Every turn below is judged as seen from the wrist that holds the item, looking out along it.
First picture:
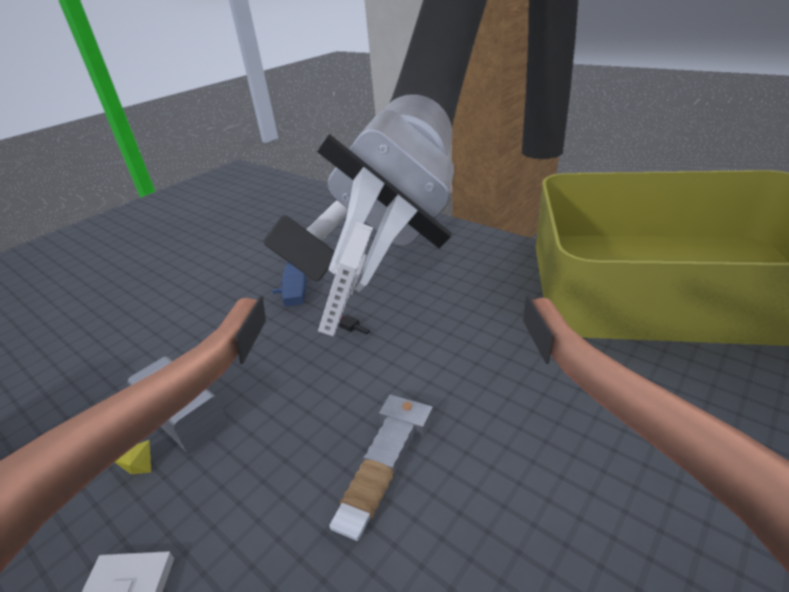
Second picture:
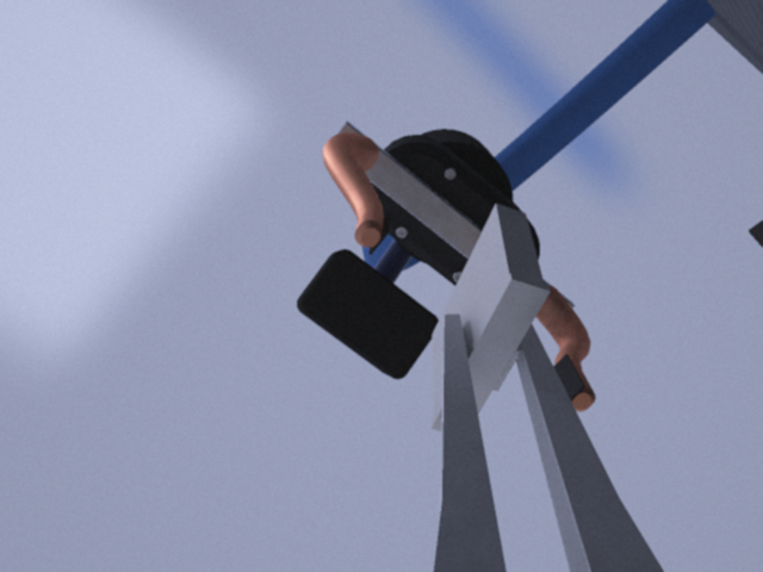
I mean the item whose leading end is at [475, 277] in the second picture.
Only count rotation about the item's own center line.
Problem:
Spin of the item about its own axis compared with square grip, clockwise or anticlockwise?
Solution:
clockwise
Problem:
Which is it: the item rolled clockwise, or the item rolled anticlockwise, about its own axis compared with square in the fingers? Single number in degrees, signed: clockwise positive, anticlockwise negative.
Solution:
18.8
